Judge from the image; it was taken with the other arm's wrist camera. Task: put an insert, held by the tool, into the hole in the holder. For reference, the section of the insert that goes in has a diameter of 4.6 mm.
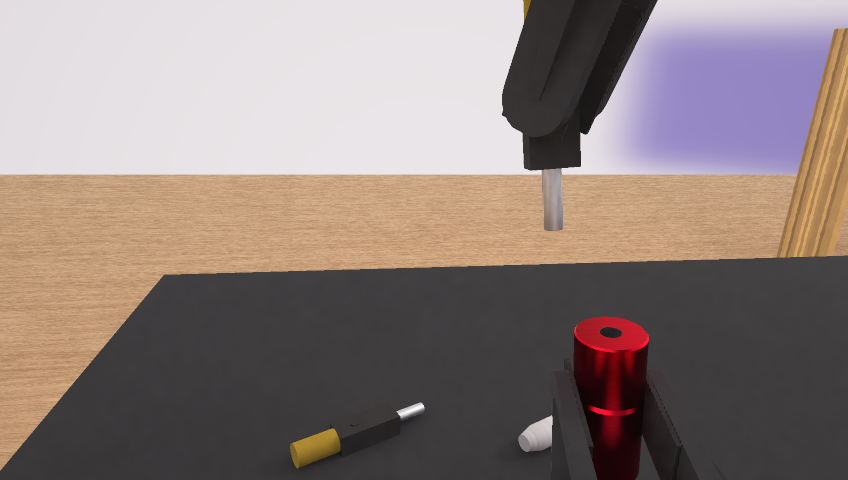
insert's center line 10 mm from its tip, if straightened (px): (553, 188)
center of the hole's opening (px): (610, 332)
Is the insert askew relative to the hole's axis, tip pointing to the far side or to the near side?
near side
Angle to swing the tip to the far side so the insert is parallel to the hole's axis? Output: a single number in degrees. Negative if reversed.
7
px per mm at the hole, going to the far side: 2.1
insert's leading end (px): (553, 229)
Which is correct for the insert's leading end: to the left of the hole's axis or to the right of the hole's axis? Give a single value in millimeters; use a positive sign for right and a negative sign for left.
-14
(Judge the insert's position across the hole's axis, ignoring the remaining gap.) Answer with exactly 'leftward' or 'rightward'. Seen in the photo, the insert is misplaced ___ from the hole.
leftward
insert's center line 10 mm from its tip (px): (552, 187)
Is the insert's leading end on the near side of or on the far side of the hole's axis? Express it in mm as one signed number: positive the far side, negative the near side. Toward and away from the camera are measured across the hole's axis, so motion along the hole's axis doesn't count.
7
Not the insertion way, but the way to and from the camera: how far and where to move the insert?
7 mm closer to the camera
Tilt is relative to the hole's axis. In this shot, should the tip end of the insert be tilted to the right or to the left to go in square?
It should be tilted to the left.
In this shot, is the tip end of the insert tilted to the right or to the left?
It's tilted to the right.
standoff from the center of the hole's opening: 23 mm
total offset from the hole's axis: 15 mm
